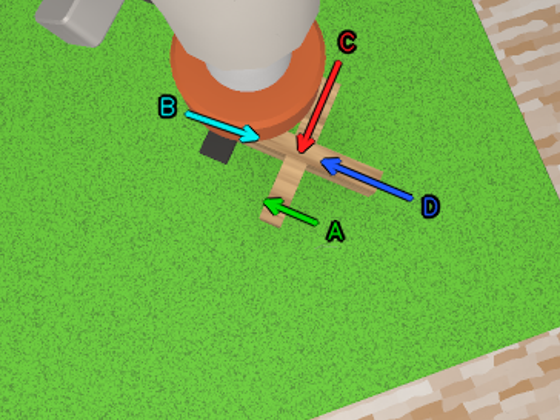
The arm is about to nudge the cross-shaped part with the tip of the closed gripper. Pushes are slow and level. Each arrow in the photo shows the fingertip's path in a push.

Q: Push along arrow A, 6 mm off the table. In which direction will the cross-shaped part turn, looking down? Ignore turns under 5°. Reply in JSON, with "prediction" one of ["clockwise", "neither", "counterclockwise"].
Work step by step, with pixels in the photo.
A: The push goes from (315, 222) to (266, 202).
In the photo, it goes mostly left.
The center of mass is at (300, 153).
The push's line passes below the center of mass.
Pushing left, below the center of mass, turns it clockwise.
Answer: {"prediction": "clockwise"}
